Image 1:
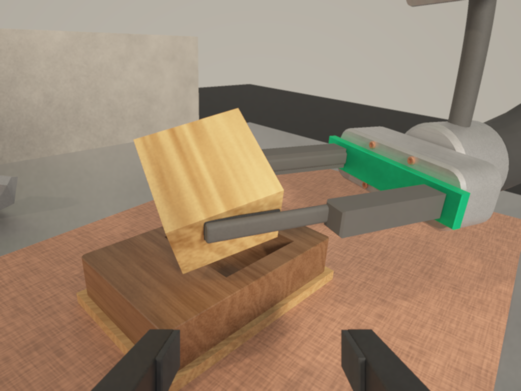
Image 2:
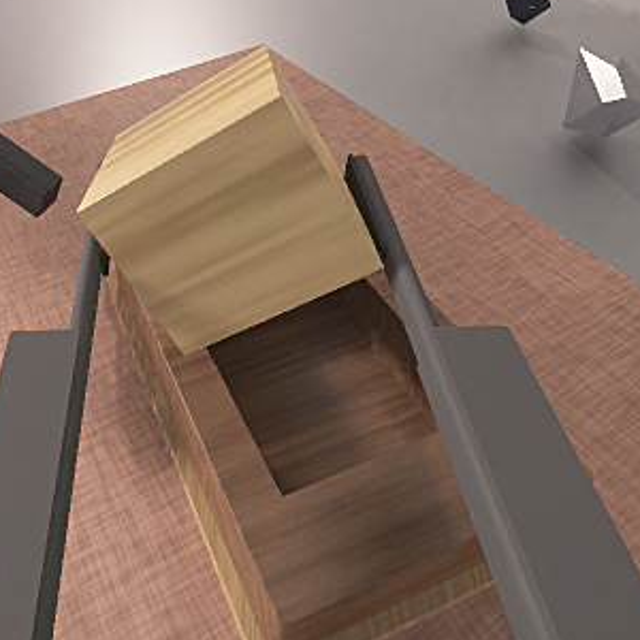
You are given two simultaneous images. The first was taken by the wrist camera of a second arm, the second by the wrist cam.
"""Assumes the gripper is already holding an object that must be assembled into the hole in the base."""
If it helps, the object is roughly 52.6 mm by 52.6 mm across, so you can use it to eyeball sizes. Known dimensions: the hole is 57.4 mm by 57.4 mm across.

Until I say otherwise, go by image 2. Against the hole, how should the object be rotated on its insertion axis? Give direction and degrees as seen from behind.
Anticlockwise 21°

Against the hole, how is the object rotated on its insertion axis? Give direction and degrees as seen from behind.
Clockwise 21°

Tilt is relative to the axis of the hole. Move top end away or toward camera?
toward

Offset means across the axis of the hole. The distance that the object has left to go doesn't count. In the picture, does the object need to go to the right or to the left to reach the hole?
It needs to go to the right.

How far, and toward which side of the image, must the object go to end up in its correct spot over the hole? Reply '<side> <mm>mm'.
right 17.1mm

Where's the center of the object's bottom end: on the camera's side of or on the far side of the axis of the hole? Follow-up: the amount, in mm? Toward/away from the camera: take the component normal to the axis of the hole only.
11.0 mm to the far side

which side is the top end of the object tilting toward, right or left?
left

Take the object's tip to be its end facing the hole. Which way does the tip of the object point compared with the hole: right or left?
Right
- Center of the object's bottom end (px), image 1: (214, 214)
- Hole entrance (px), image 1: (229, 239)
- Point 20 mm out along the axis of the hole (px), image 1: (230, 210)
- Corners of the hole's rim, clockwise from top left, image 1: (164, 236), (232, 211), (294, 241), (226, 277)
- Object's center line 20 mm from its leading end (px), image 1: (210, 195)
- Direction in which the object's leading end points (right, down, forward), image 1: [-0.02, 0.52, 0.85]
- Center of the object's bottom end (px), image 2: (271, 256)
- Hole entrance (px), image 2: (322, 358)
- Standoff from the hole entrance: 26.0 mm
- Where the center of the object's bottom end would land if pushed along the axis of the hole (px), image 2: (266, 316)
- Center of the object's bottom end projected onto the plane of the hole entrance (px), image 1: (213, 254)
